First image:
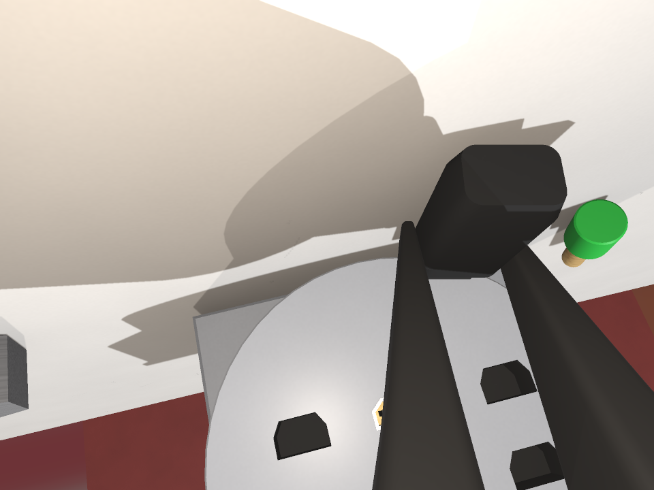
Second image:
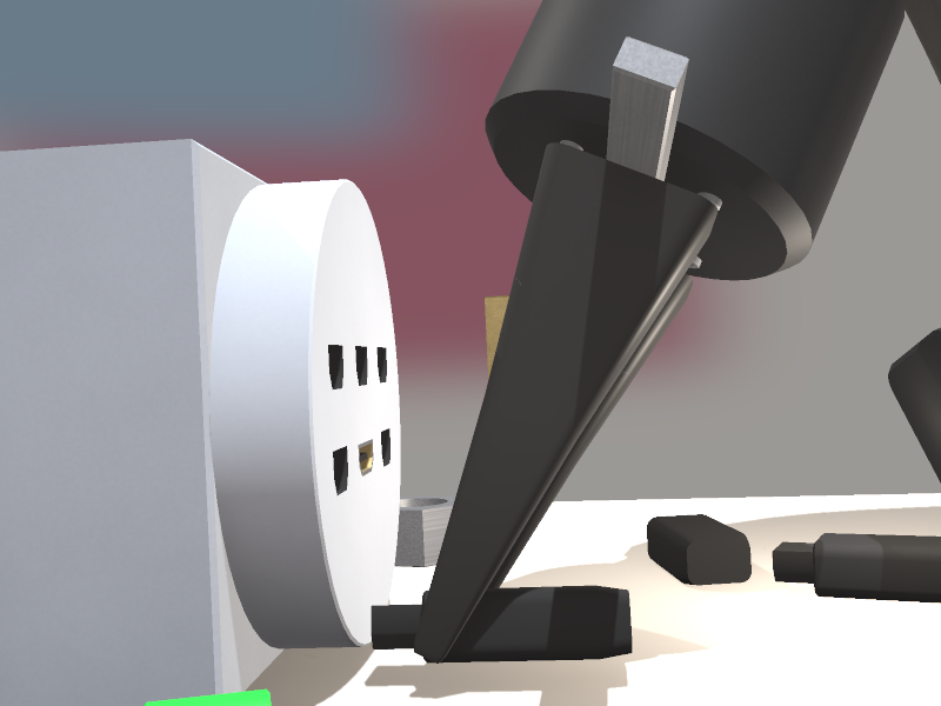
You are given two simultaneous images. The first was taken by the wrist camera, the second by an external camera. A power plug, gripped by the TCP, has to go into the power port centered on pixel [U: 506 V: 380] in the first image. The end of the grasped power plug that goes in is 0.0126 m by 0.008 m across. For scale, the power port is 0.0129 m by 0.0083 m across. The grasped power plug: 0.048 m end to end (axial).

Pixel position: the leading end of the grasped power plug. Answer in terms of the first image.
(443, 264)
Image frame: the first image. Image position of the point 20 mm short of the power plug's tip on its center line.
(465, 236)
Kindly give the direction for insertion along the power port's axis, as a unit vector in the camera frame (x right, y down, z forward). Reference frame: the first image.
[0.00, 0.35, 0.94]
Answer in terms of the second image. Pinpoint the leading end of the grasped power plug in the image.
(376, 627)
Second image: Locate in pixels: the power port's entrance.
(341, 470)
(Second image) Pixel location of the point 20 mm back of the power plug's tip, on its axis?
(480, 624)
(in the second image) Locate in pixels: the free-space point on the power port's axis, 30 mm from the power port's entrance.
(501, 464)
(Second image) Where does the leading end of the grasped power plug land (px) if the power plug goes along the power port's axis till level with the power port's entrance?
(355, 627)
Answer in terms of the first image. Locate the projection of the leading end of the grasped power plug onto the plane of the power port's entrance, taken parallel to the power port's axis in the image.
(439, 269)
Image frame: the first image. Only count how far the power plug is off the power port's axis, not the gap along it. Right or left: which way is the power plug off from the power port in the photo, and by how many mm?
Left, 13.8 mm
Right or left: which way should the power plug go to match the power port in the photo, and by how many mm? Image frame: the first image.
Right, 13.8 mm
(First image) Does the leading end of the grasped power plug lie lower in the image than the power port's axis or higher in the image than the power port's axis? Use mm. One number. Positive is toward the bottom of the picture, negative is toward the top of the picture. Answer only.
-28.5
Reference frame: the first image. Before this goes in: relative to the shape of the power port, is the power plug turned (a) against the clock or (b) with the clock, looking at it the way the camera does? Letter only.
b
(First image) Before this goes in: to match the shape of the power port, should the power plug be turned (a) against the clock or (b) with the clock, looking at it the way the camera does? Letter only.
a
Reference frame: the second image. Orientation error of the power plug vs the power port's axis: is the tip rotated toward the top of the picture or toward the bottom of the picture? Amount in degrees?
0°
